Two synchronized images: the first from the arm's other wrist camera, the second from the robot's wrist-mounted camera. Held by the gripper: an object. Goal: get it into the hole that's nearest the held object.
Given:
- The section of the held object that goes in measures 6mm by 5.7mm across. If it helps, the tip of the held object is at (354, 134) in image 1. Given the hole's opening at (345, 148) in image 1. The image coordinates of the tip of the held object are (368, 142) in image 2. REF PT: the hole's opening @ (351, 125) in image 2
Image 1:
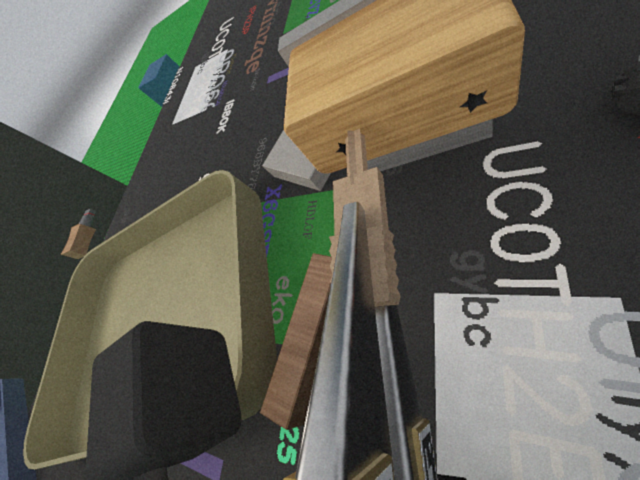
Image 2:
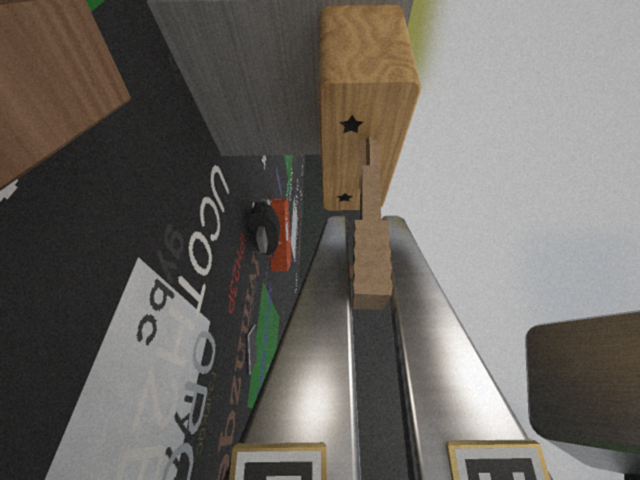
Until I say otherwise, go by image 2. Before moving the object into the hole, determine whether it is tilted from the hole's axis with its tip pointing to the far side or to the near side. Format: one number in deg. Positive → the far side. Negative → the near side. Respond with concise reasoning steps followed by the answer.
Tip at (368, 142)
50 mm back along its center line: (370, 298)
If it were straight, that would be at (385, 299)
The difference has a component of 1.7 px to the near side
At about 1.01 px/mm, that's 1.7 / 1.01 = 1.7 mm
Its rear end leans asin(1.7 / 50) = 2° that way, so its tip points to the far side
Final answer: 2
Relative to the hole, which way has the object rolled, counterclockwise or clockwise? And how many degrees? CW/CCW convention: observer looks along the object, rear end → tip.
Counterclockwise, 3°
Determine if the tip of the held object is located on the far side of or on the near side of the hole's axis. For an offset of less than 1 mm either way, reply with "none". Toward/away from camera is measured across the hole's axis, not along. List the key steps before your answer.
Image 2: tip at (368, 142), hole at (351, 125)
Image 1: tip at (354, 134), hole at (345, 148)
Let g be the gap along the axis, d the offset away from image 2's camera, and s the offset to the right in image 2
s ≈ 4.8 mm
In image 2 it looks 5.7 mm out along the axis: 0.67 g + 0.74 d - 0.03 s = 5.7
In image 1 it looks -3.9 mm out along the axis: 0.74 g - 0.36 d - 0.57 s = -3.9
Solving: g = 1.6 mm, d = 6.5 mm
Final answer: Far side
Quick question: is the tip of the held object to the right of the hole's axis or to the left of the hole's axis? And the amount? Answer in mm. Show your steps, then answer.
Tip at (368, 142), hole at (351, 125)
Gap along the axis ≈ 1.7 mm
Pushed straight in, it lands at (368, 138)
Its miss has a component of 15.8 px right
Scale that way ≈ 3.26 px/mm
Offset = 15.8 / 3.26 = 4.8 mm
Final answer: Right, 4.8 mm
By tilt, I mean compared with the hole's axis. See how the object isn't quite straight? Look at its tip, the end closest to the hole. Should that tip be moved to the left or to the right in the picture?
Left
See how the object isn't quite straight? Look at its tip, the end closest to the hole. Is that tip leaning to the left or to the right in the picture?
Right
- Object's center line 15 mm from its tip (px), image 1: (357, 176)
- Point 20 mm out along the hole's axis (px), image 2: (355, 178)
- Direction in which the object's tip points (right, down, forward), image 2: [0.07, -0.89, 0.46]
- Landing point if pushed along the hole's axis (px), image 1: (354, 130)
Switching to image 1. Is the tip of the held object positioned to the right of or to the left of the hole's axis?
Right
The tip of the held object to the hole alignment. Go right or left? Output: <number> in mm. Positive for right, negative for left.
-3.0
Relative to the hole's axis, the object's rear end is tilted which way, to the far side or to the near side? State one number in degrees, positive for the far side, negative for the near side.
4
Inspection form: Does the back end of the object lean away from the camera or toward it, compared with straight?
The back end leans 4° away from the camera.
